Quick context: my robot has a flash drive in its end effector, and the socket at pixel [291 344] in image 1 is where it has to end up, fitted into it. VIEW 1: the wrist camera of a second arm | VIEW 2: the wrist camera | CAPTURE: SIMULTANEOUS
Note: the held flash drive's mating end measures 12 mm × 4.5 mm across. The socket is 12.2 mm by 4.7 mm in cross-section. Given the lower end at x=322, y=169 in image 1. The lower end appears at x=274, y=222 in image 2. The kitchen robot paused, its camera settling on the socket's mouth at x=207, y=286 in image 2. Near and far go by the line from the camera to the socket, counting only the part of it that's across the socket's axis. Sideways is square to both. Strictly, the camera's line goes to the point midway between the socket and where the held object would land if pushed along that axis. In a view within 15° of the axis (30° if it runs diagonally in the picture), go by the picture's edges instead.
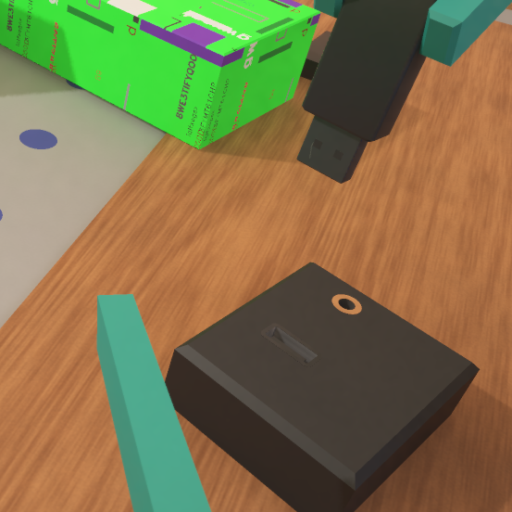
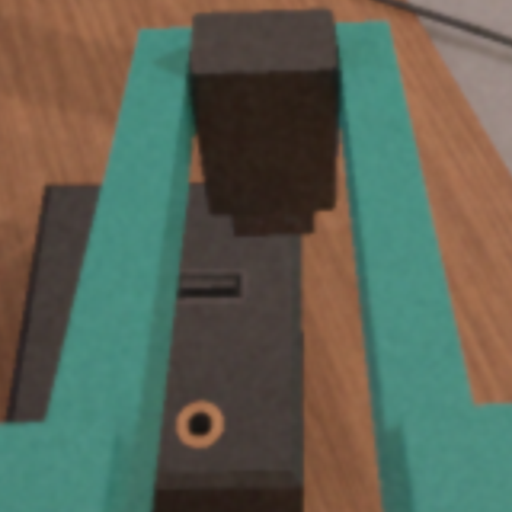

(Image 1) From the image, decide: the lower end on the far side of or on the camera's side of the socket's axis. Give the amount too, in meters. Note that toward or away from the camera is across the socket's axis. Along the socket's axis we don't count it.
Far side, 0.0149 m

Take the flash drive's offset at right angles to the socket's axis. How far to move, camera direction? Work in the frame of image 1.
14.9 mm toward the camera.

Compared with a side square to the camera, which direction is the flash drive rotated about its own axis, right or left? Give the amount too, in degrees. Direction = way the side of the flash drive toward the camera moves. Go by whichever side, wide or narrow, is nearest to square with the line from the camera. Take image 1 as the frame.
Left, 20 degrees

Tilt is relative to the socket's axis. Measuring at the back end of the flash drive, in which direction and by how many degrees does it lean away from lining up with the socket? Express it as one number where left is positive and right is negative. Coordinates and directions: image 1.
-3°

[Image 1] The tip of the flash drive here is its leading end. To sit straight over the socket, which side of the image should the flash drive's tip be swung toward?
Right

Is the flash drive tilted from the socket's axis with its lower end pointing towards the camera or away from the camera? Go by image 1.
Towards
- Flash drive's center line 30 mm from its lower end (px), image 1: x=378, y=43
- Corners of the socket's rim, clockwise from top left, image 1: x=264, y=333, x=276, y=326, x=318, y=355, x=306, y=363
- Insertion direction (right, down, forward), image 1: [-0.10, 0.77, 0.63]
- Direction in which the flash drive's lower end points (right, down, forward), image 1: [-0.19, 0.81, 0.56]
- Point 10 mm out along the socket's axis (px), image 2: x=203, y=257
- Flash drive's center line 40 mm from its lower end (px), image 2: x=265, y=82
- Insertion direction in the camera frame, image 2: [0.00, 0.68, 0.73]
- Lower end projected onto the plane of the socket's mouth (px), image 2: x=279, y=342
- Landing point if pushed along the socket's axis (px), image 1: x=274, y=297

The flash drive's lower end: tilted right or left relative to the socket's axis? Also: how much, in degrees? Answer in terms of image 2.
Right, 1 degree

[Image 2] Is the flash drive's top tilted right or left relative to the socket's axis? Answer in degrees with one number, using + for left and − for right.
1
